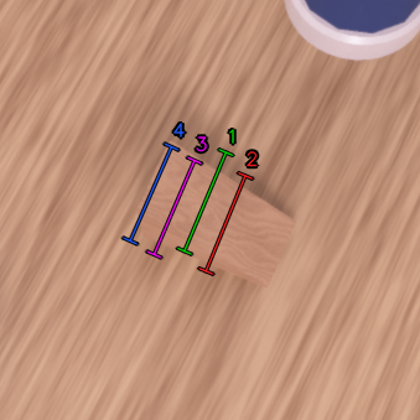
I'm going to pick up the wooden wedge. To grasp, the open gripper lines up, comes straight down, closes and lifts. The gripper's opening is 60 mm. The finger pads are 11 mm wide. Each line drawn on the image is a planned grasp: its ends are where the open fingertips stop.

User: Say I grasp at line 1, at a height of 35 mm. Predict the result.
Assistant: The fingers miss it, and close on air.
